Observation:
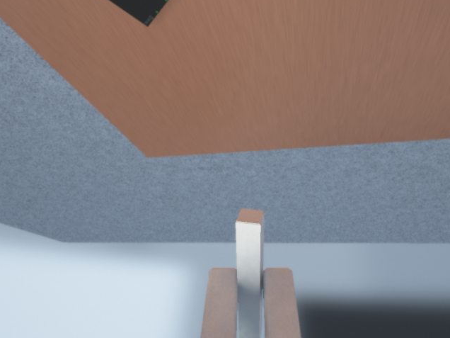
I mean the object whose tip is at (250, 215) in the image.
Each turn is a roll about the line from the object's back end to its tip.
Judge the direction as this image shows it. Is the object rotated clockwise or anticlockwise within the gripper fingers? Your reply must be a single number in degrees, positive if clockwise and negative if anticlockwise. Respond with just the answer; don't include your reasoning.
10.9
